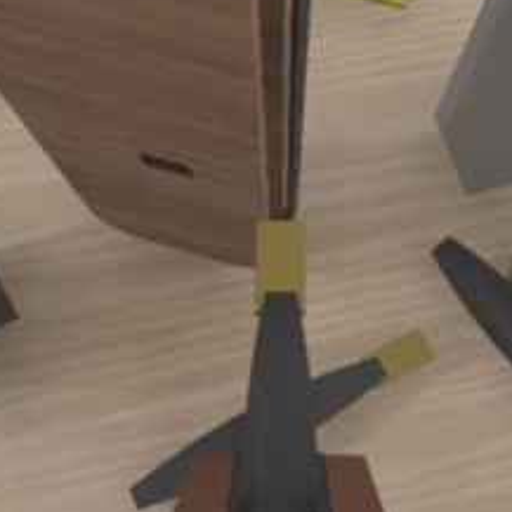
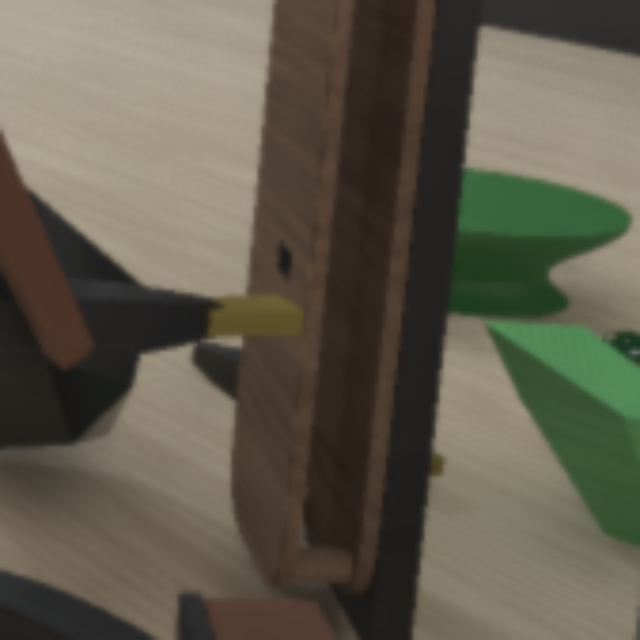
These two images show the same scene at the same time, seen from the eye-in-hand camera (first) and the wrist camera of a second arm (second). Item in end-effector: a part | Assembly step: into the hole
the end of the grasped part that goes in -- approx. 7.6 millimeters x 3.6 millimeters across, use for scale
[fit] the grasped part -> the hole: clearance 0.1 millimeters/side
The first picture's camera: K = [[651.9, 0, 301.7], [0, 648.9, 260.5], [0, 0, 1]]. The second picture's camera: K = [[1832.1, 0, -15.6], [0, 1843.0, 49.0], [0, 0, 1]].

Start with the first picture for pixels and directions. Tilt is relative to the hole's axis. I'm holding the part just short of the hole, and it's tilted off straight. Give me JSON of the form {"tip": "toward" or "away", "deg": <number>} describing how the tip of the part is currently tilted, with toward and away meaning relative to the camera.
{"tip": "away", "deg": 4}
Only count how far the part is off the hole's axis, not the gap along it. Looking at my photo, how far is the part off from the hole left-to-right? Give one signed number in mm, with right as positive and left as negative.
+20 mm
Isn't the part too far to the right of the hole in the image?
Yes
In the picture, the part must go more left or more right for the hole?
More left
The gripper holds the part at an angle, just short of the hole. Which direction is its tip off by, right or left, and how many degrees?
Left, 16 degrees
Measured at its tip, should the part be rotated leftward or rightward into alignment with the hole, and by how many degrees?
Rightward, 16°
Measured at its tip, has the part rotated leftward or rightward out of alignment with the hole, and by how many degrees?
Leftward, 16°
